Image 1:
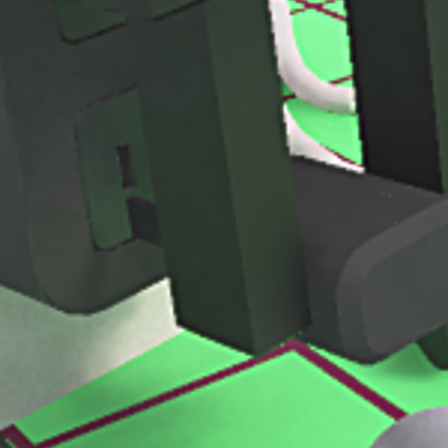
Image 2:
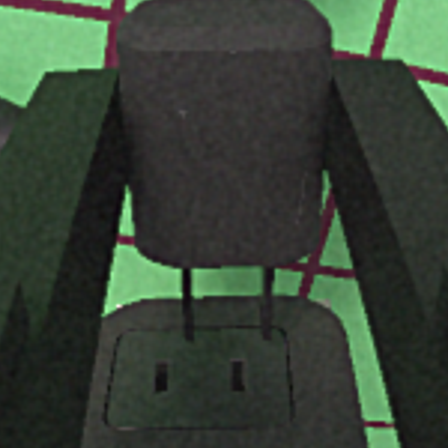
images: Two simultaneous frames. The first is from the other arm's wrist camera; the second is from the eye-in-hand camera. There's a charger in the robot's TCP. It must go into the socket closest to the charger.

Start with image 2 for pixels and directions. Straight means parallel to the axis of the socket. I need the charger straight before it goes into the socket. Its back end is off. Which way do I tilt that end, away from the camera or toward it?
Away from the camera.

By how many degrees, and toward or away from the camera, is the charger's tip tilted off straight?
2 degrees, away from the camera.

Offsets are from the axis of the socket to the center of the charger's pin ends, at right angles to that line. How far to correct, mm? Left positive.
5 mm

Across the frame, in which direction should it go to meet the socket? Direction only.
left

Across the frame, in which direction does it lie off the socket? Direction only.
right

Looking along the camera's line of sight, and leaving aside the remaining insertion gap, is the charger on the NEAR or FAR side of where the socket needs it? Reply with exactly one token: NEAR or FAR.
FAR

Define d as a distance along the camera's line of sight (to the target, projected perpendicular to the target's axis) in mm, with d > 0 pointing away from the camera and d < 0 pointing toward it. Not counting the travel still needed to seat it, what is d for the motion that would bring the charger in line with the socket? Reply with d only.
-4
